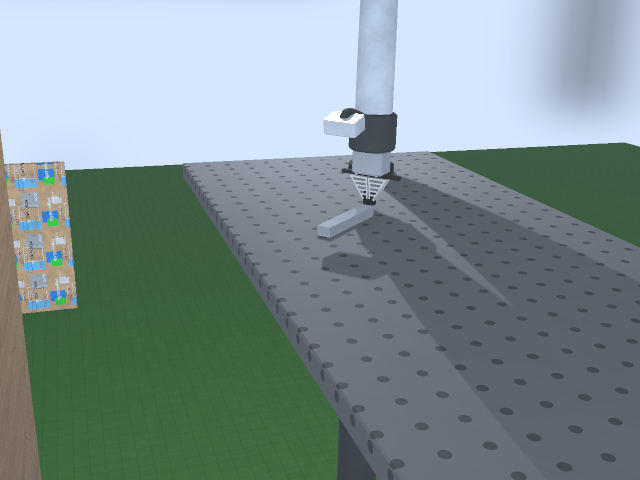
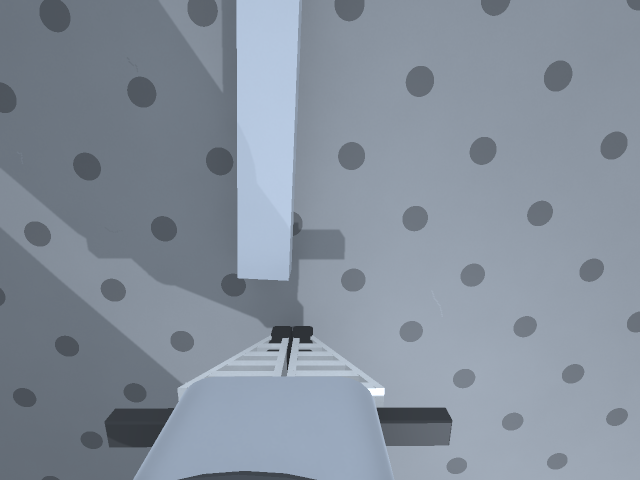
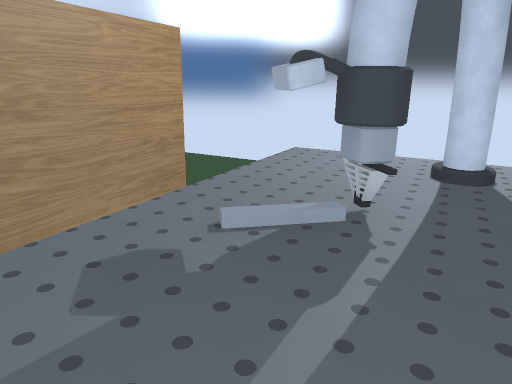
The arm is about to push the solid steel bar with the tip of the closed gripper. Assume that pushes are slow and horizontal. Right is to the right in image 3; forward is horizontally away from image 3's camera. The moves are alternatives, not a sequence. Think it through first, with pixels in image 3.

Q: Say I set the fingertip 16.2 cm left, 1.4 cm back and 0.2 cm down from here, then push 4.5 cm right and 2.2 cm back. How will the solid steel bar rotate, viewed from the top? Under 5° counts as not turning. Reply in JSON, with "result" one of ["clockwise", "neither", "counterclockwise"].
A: Center of mass: (283, 214)
Path: (219, 208) to (259, 215)
Looking along the push, its line passes 1.4 cm right of the center of mass.
Pushing on the right turns it counterclockwise.
Answer: {"result": "counterclockwise"}

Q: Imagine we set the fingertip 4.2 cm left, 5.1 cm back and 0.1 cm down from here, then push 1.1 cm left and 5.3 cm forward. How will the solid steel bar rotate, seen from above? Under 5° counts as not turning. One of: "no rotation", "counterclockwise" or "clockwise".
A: Center of mass: (283, 214)
Path: (334, 221) to (315, 204)
Looking along the push, its line passes 4.6 cm right of the center of mass.
Pushing on the right turns it counterclockwise.
Answer: counterclockwise
